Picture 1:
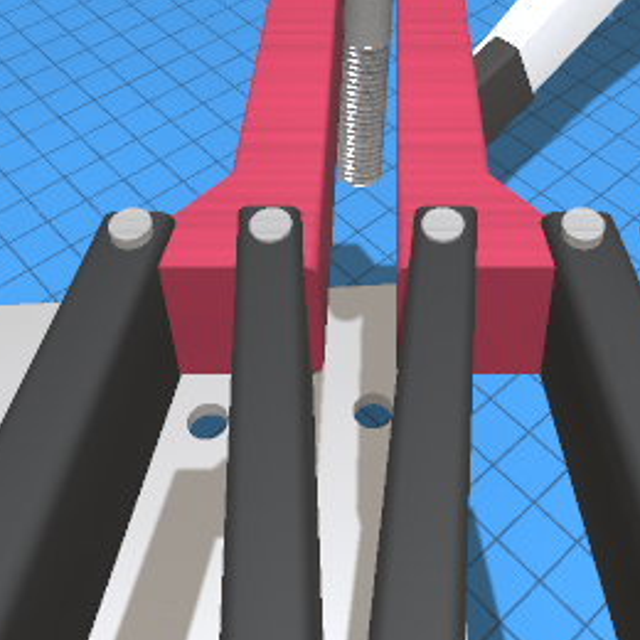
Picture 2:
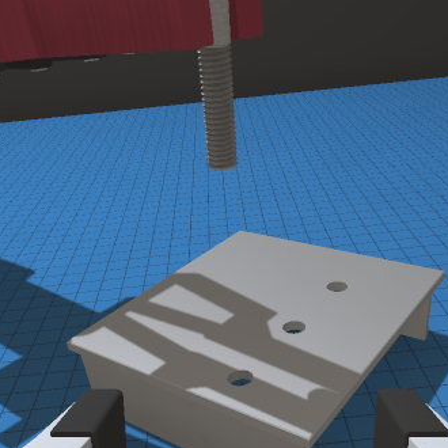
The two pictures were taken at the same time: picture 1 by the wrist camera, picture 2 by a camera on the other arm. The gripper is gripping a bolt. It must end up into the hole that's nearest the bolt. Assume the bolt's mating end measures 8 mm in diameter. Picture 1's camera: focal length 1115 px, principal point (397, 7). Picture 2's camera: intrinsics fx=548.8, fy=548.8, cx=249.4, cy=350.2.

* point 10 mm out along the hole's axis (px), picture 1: (373, 381)
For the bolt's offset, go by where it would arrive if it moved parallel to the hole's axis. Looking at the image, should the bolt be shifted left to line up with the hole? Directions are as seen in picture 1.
No
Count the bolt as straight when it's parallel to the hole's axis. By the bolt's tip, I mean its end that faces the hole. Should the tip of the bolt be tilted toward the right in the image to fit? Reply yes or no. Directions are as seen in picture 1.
yes
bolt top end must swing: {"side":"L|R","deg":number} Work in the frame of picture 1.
{"side":"L","deg":2}
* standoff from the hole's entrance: 68.9 mm
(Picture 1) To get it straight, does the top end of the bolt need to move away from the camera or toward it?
Toward
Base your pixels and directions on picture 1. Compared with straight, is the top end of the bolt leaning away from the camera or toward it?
Away
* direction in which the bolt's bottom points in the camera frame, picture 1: [-0.06, 0.86, 0.51]
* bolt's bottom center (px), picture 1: (359, 173)
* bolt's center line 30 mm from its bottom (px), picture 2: (213, 34)
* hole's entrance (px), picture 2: (240, 377)
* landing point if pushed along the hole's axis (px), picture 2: (245, 373)
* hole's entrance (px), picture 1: (373, 410)
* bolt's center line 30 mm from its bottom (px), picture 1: (367, 27)
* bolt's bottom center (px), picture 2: (222, 165)
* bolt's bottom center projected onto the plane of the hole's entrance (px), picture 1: (360, 410)
